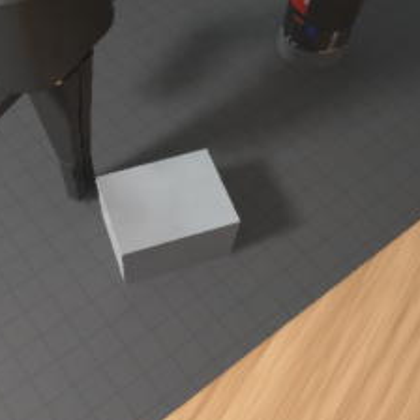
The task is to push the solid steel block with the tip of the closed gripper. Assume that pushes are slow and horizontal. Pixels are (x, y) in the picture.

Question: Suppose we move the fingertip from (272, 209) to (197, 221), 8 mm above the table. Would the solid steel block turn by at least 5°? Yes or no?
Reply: No

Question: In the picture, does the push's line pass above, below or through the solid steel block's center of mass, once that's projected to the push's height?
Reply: Through it

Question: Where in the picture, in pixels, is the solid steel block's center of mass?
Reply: (165, 217)
